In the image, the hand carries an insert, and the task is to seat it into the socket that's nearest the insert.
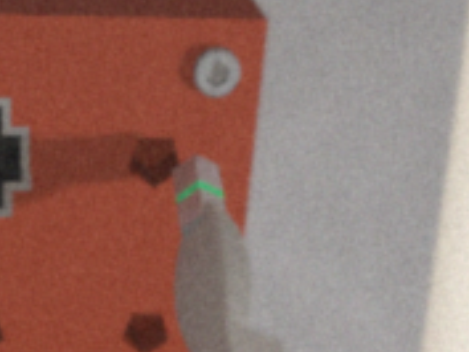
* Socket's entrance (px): (155, 161)
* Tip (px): (195, 173)
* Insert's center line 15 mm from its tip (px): (208, 258)
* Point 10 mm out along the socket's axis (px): (162, 189)
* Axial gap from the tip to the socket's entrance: 3.7 mm
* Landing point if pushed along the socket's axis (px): (192, 163)
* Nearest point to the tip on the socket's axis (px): (157, 170)
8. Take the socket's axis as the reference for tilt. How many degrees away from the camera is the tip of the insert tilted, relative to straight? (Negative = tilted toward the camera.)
-18°
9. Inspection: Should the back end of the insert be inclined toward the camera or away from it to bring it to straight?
The back end should be inclined 18° toward the camera.
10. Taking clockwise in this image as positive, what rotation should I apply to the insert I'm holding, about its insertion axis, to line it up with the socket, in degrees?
-27°
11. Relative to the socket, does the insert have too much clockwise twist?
Yes.
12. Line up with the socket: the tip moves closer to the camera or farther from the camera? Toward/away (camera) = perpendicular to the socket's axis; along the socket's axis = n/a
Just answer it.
Closer
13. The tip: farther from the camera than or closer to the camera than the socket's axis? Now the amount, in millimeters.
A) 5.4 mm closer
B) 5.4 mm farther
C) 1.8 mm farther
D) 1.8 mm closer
C
